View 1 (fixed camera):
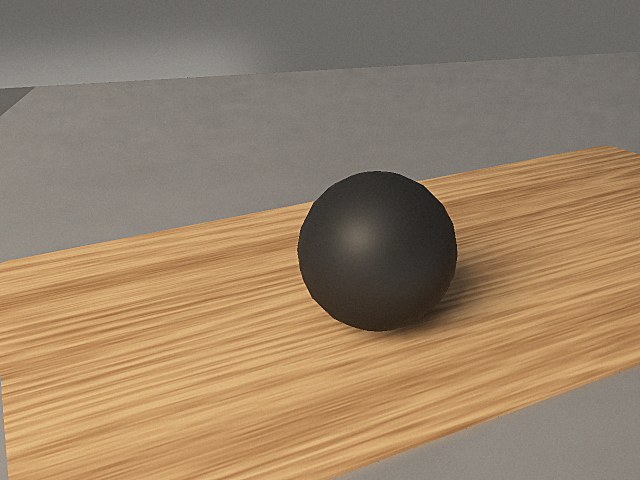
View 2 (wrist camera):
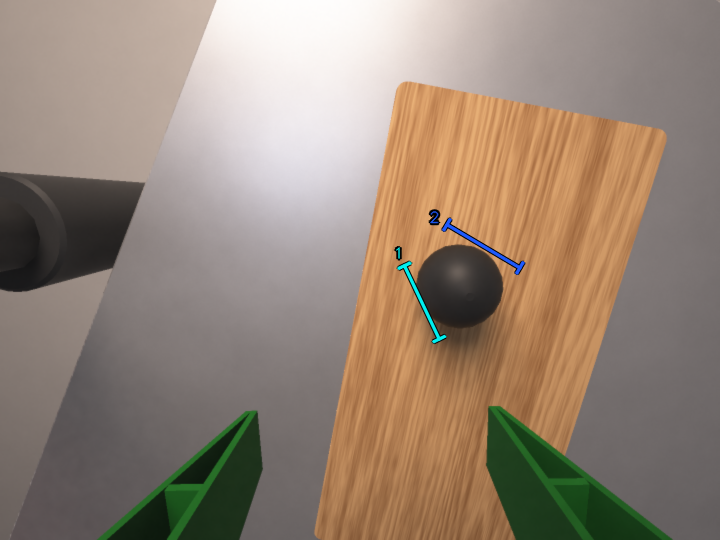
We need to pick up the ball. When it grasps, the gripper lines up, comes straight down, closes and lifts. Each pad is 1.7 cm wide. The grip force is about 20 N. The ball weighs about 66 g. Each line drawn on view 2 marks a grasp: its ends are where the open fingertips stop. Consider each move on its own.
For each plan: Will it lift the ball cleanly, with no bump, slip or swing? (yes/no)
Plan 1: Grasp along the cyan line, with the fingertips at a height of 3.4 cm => no
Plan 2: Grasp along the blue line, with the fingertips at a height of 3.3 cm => no
